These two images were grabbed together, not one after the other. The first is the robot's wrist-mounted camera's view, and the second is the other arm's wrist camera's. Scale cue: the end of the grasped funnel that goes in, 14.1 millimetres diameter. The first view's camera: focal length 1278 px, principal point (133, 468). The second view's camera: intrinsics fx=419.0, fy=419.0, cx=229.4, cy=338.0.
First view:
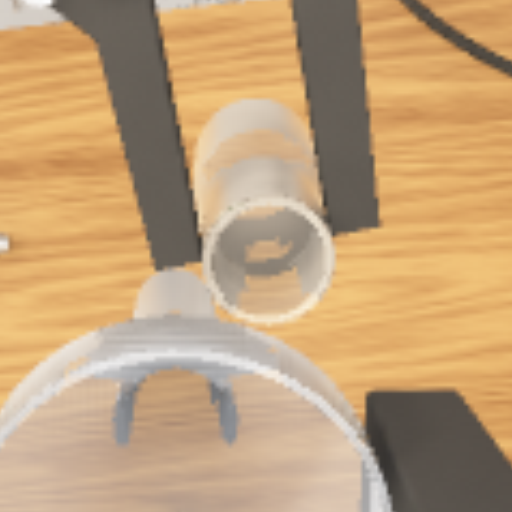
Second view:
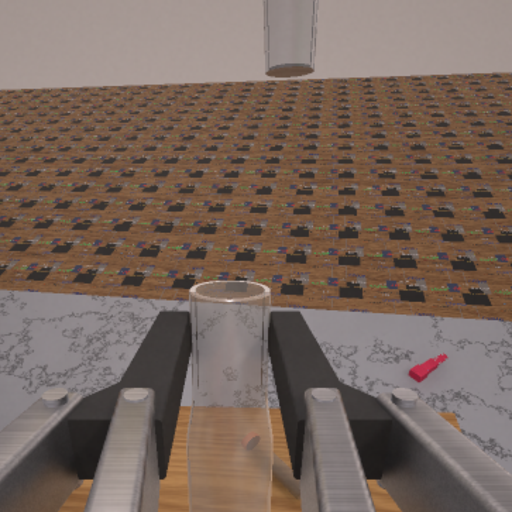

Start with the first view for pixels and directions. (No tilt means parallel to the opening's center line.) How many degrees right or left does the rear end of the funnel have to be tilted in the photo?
2° left.
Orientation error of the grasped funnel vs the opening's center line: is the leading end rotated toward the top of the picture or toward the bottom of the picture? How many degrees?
down, 1°
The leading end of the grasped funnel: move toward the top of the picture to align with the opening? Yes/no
no
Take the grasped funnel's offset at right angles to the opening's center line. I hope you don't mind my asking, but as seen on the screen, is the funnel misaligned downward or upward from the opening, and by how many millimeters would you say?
Upward, 8.0 mm
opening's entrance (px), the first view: (268, 262)
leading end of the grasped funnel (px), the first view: (174, 306)
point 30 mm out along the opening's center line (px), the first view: (274, 310)
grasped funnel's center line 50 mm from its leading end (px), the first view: (175, 434)
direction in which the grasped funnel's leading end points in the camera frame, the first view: [0.03, -0.40, 0.92]
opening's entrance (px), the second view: (229, 289)
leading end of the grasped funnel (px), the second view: (289, 72)
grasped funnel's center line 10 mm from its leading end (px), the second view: (290, 20)
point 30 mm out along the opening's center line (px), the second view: (229, 183)
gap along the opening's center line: 54.4 mm
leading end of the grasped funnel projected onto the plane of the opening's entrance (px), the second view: (279, 299)
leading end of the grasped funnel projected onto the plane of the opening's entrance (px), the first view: (183, 218)
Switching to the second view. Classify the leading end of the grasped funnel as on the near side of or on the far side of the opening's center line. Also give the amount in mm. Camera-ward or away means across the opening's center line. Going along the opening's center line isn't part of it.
near side, 10.4 mm
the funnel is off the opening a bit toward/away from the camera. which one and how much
toward, 10.4 mm
